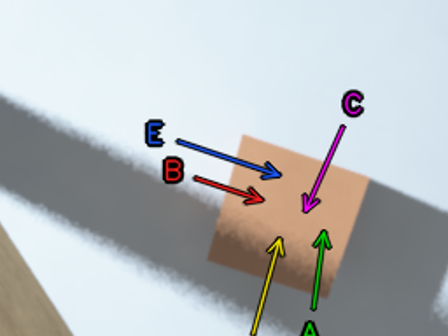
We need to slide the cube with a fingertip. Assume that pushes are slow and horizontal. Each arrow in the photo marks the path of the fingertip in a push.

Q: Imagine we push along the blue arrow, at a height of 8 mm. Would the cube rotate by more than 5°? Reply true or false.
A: true
